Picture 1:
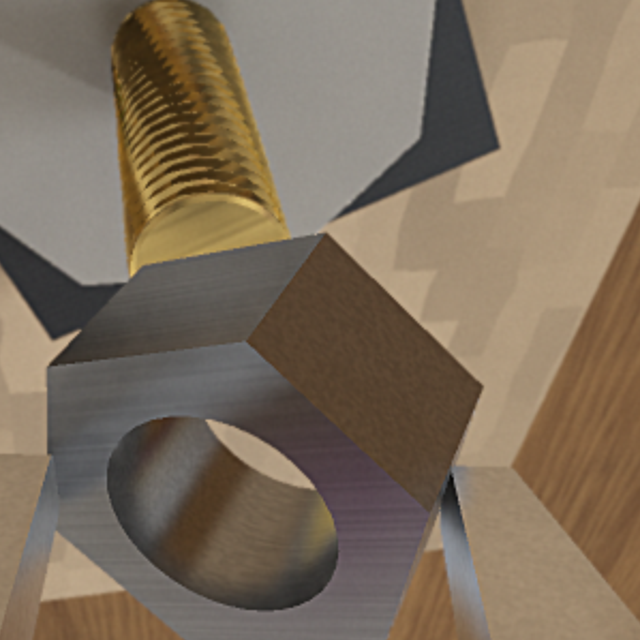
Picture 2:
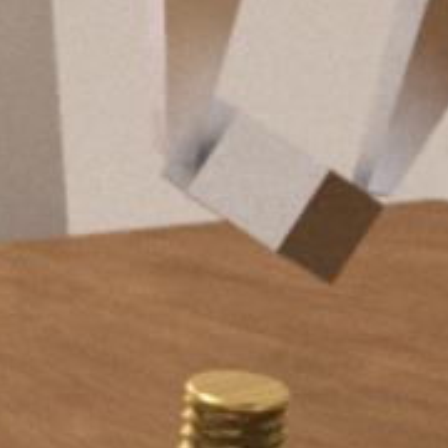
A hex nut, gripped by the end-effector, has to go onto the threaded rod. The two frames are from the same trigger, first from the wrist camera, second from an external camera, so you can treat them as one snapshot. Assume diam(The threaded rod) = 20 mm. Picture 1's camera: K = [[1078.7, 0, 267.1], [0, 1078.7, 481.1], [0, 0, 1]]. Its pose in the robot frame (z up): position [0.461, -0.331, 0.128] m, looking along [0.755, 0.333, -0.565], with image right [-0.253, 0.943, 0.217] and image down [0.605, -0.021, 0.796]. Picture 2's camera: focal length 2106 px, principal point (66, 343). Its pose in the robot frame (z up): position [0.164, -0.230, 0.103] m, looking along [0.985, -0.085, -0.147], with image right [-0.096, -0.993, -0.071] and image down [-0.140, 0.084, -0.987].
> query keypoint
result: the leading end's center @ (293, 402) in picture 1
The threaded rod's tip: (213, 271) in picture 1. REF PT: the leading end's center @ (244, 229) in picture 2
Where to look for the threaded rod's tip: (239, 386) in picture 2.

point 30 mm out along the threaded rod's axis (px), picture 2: (255, 230)
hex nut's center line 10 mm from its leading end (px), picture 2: (275, 182)
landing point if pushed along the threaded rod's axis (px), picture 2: (227, 396)
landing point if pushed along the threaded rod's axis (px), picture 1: (250, 232)
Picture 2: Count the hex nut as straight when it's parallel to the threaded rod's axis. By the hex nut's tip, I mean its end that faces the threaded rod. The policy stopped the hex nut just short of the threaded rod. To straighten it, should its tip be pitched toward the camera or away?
Its tip should be pitched away from the camera.
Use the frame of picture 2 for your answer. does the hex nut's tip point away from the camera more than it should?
no
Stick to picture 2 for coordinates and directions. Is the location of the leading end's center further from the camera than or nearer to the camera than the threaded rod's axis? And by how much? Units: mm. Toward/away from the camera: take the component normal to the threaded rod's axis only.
6 mm nearer
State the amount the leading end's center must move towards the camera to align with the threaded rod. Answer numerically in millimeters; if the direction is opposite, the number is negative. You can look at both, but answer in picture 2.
-6
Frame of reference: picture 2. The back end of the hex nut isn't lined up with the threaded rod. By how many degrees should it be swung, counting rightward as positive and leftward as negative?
-27°
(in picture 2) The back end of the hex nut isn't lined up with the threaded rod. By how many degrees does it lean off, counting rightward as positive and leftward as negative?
+27°
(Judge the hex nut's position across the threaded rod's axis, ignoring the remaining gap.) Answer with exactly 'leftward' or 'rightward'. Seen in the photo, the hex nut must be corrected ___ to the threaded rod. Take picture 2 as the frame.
rightward
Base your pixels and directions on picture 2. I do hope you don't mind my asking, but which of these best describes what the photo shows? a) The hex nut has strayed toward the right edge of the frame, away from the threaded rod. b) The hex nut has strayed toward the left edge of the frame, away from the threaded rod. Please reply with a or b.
b
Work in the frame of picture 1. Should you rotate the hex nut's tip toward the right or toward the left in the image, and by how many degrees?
Toward the left, 30°
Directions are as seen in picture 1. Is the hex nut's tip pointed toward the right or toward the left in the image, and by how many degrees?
Toward the right, 30°
